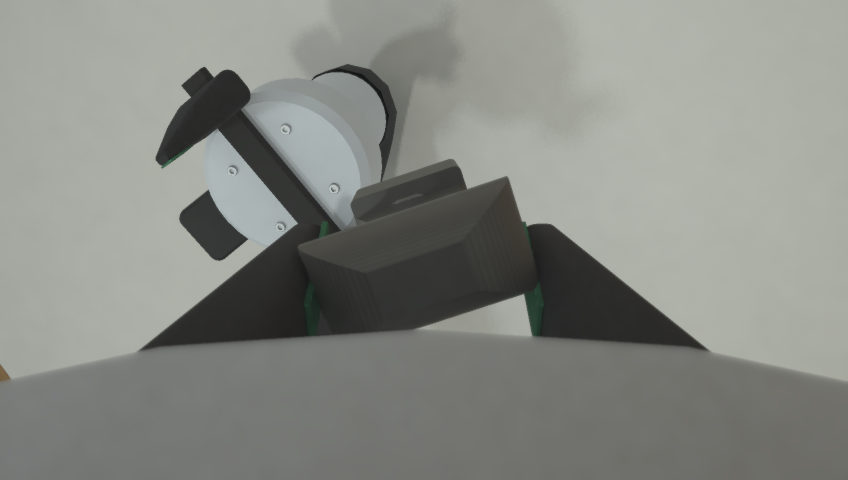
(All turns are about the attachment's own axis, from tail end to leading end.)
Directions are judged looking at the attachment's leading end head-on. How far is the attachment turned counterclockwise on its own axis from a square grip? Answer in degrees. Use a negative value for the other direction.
-18
